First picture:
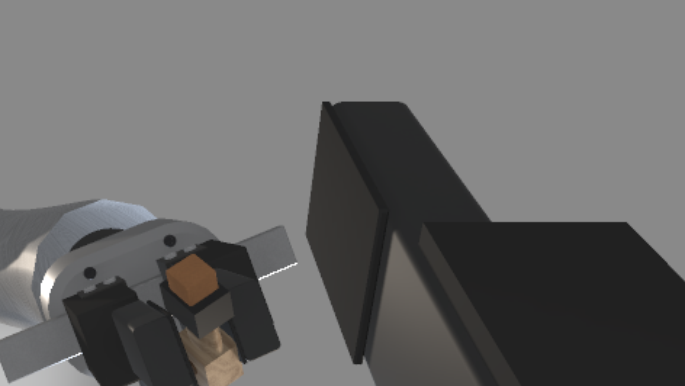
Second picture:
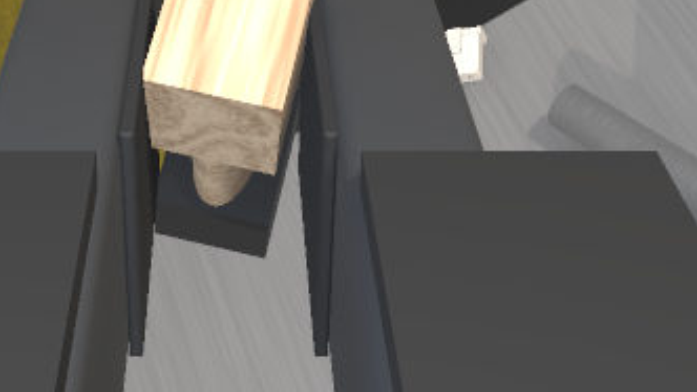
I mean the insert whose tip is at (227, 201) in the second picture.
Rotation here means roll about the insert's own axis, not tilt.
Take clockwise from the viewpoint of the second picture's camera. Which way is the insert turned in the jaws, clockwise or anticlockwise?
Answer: Clockwise

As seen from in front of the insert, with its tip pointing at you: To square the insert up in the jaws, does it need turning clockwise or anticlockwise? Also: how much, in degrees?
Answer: 14° clockwise

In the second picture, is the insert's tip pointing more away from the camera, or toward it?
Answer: Away
